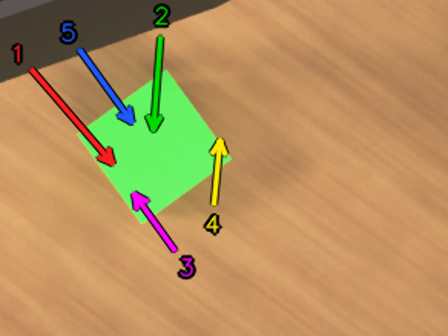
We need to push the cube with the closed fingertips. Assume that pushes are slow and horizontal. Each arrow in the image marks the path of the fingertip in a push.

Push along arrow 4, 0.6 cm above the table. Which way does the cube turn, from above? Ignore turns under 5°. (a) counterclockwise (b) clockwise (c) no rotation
a
